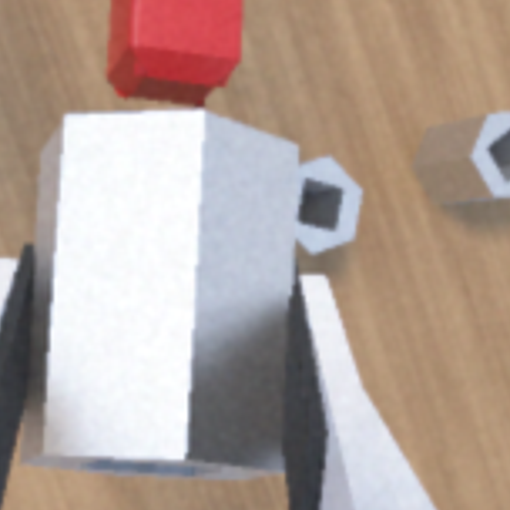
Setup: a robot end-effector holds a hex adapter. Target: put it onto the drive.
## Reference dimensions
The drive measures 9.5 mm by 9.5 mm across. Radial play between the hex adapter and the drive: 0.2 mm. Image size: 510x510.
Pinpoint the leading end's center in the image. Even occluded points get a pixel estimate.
[167, 146]

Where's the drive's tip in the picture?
[170, 91]

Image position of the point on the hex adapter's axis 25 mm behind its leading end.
[149, 453]

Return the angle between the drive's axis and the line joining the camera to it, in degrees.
71.5°

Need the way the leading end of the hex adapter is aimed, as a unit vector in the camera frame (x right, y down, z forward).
[0.05, -0.99, 0.15]

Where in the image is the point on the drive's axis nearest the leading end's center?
[167, 155]

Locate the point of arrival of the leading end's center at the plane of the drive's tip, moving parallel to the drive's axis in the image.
[170, 80]

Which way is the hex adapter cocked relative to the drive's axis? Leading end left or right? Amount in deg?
Right, 0.1°

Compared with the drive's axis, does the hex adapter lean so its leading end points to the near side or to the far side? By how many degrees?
0.0°
